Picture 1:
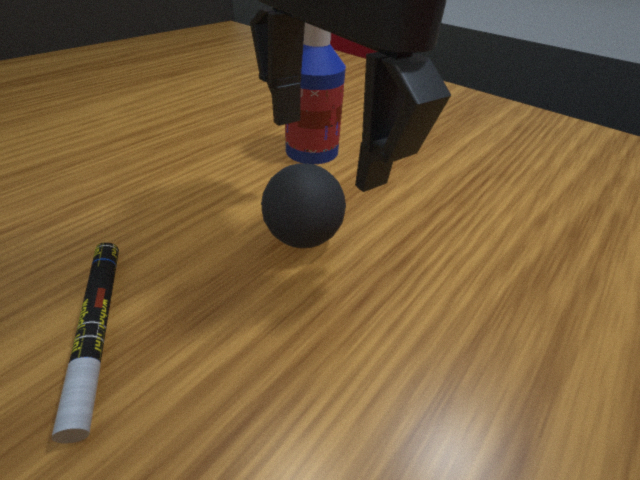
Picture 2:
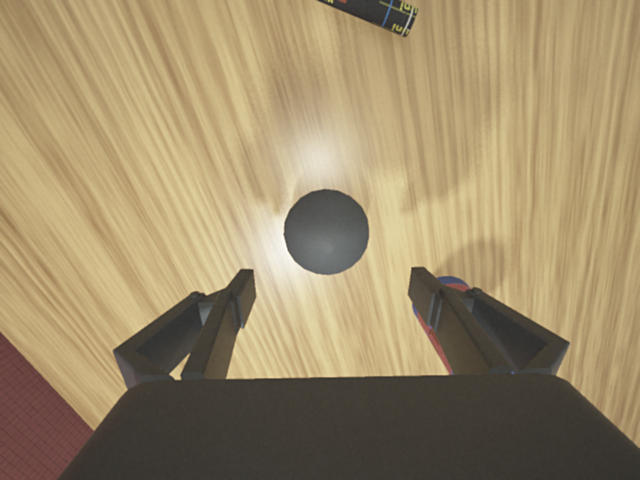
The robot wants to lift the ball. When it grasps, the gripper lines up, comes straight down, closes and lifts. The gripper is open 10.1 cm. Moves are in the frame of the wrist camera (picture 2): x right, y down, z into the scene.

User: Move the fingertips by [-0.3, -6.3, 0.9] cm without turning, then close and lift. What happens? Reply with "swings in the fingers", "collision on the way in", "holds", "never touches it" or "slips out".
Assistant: slips out

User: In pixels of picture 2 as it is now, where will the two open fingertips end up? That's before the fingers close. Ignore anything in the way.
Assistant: [254, 189] and [399, 188]

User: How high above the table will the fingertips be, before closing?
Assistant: 4.7 cm

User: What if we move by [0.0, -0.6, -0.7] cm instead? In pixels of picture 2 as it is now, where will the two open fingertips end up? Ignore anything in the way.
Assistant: [252, 274] and [412, 272]

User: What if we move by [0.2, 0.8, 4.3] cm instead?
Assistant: [271, 283] and [392, 282]

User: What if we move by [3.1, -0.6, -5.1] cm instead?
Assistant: [294, 289] and [517, 286]

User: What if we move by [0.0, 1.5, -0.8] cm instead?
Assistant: [252, 310] and [413, 307]

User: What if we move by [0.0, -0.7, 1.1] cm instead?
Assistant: [259, 270] and [403, 268]

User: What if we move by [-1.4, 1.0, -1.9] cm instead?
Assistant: [222, 306] and [396, 303]

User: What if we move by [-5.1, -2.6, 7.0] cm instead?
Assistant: [220, 242] and [328, 240]

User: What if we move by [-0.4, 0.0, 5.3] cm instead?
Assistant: [266, 272] and [382, 270]
